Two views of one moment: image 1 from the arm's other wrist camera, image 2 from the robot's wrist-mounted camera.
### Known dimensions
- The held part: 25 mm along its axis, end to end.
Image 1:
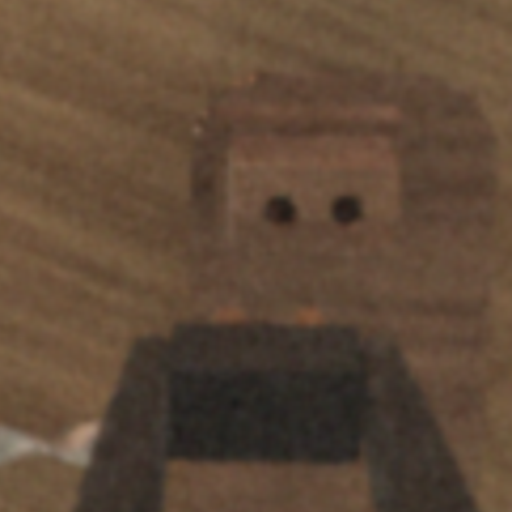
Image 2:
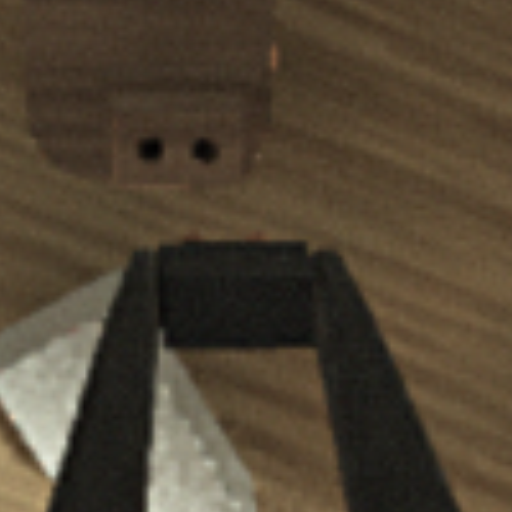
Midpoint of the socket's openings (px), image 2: (178, 151)
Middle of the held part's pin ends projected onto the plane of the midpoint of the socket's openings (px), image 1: (260, 209)
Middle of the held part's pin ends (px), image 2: (225, 243)
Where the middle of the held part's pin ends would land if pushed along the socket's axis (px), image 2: (220, 153)
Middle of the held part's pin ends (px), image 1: (269, 323)

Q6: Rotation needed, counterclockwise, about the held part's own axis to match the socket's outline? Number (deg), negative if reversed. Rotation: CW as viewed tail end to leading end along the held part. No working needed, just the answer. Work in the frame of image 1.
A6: 0
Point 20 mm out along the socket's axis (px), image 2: (176, 188)
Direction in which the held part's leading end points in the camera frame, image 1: [0.05, -0.36, 0.93]

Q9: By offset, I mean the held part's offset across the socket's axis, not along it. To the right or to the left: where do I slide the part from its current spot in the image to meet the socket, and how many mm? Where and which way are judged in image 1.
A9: To the right, 6.3 mm

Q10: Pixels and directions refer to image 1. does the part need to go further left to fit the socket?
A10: no
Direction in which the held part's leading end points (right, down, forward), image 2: [-0.05, -0.34, 0.94]

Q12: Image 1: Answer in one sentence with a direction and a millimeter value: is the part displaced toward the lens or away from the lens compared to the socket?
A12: It is displaced 1.1 mm toward the lens.

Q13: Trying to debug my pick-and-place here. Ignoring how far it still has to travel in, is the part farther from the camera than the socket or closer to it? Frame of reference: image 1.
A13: Closer
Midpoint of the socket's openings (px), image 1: (313, 211)
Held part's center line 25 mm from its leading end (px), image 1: (262, 414)
